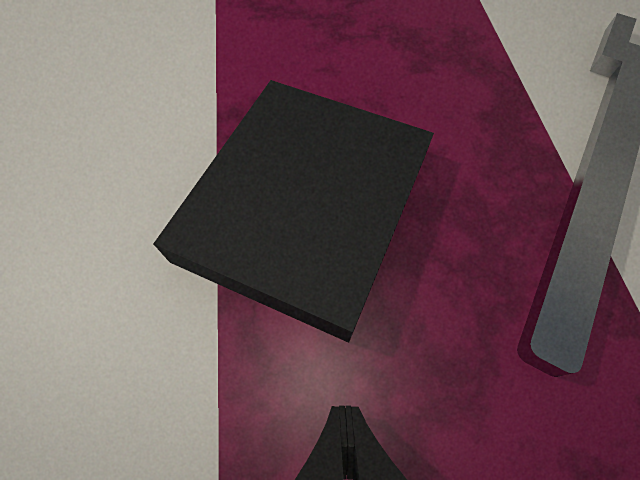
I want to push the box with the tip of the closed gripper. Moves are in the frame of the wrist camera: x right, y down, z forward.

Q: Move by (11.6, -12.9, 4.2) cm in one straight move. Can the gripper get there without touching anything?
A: Yes.

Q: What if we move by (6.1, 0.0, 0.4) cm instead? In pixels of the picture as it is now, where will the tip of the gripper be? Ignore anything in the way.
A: (484, 416)

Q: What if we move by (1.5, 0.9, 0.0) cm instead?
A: (378, 442)
